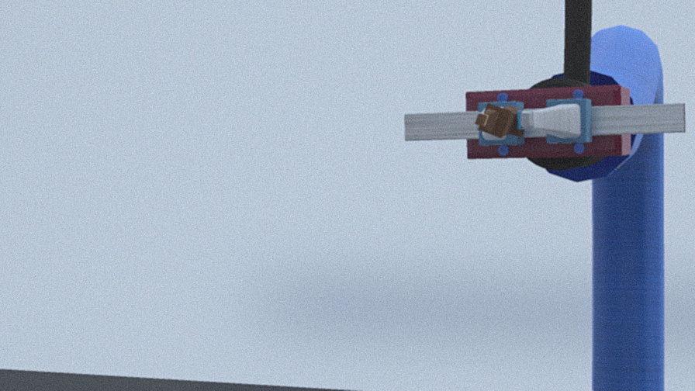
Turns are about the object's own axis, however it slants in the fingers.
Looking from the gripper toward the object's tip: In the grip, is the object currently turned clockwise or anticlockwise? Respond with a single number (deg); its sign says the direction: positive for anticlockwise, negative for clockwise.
22
